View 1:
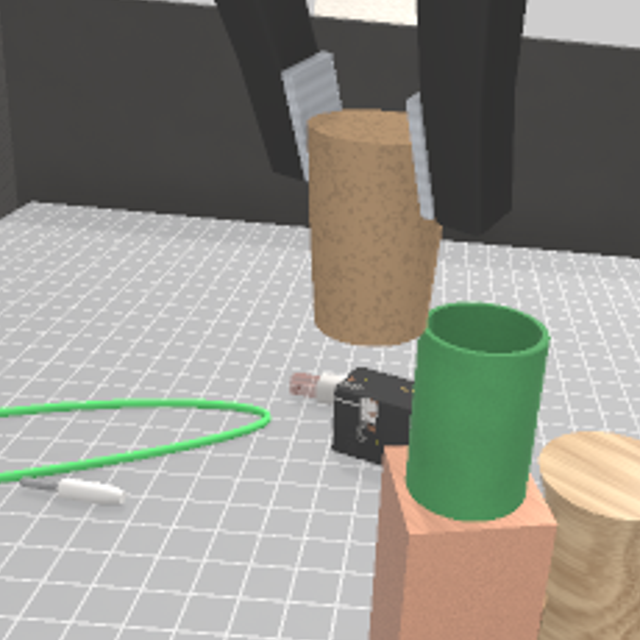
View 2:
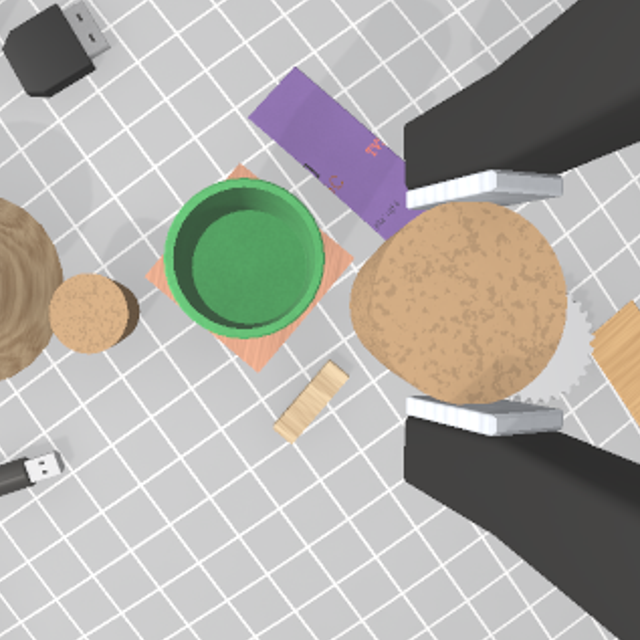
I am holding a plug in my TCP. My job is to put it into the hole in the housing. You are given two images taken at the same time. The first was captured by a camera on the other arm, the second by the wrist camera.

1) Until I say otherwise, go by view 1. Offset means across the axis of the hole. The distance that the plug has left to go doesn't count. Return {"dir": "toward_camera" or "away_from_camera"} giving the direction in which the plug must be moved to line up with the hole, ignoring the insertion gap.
{"dir": "away_from_camera"}
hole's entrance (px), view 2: (244, 257)

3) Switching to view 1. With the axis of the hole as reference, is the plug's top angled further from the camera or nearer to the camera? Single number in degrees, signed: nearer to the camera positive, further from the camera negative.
2
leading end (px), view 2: (413, 305)
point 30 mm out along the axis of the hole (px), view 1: (501, 193)
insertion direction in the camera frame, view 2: [0.09, 0.00, 1.00]
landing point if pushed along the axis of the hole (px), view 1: (368, 355)
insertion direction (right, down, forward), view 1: [-0.09, 0.93, 0.36]
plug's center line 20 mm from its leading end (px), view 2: (440, 304)
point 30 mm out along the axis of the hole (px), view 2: (237, 246)
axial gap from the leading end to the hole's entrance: 7 mm

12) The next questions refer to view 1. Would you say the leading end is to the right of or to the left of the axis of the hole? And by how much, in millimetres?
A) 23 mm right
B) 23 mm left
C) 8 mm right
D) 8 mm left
B

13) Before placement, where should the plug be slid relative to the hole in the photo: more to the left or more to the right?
It should be slid more to the right.
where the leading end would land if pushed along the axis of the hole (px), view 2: (405, 305)
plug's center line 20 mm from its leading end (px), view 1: (376, 222)
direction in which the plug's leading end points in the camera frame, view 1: [-0.08, 0.92, 0.39]
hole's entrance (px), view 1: (485, 327)
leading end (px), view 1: (371, 320)

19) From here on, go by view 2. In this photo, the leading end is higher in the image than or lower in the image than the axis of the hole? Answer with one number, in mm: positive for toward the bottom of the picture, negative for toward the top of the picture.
8
